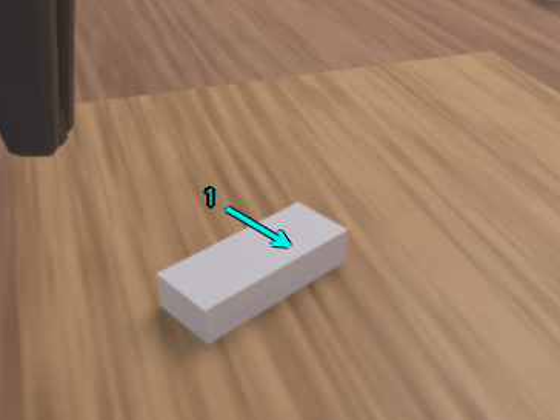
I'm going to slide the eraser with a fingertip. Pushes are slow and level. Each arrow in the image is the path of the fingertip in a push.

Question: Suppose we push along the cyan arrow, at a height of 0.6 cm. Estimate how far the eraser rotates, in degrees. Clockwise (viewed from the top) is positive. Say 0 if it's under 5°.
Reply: 28
